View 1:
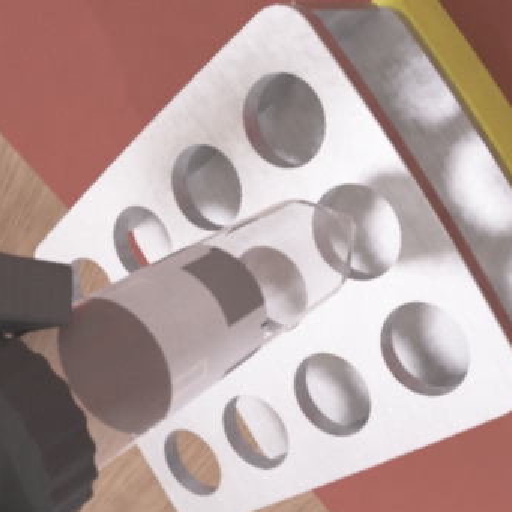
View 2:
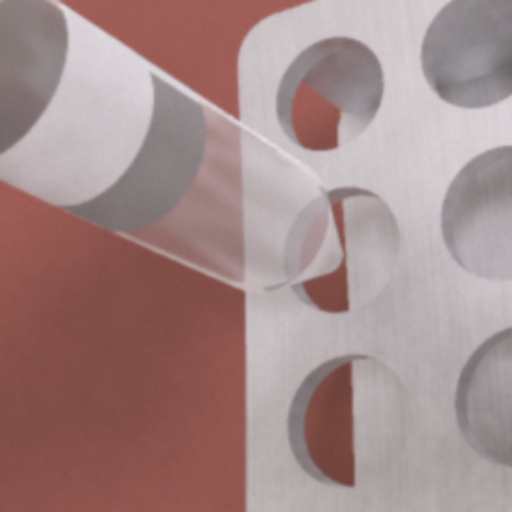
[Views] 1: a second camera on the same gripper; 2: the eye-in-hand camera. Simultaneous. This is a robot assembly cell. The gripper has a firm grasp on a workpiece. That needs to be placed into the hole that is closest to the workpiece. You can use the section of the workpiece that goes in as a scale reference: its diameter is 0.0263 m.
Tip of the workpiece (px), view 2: (328, 257)
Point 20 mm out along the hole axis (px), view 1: (316, 250)
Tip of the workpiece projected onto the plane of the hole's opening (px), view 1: (351, 223)
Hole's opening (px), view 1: (354, 232)
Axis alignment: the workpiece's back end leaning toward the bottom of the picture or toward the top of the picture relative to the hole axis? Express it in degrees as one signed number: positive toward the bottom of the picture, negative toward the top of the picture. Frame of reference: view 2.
-2
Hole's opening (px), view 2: (340, 249)
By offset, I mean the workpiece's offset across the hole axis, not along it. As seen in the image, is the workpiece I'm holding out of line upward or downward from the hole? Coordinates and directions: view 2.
downward
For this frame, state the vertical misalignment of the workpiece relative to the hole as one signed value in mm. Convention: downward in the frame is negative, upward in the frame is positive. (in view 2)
-3 mm
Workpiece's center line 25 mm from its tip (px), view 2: (264, 222)
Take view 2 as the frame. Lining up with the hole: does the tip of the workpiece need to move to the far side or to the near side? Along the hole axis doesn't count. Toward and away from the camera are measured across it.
Far side
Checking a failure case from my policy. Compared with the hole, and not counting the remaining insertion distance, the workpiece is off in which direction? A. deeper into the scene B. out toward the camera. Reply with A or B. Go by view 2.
B
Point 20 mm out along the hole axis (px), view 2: (296, 227)
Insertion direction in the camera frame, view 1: [0.66, -0.41, 0.62]
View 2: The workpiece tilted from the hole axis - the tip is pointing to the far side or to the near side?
Near side
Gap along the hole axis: 4 mm
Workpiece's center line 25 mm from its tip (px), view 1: (299, 253)
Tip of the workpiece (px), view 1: (343, 226)
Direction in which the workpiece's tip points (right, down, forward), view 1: [0.60, -0.46, 0.66]
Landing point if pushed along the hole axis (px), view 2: (337, 261)
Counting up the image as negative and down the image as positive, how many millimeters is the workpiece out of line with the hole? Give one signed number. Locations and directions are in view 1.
-3 mm
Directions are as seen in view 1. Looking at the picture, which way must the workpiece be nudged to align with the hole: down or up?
Down
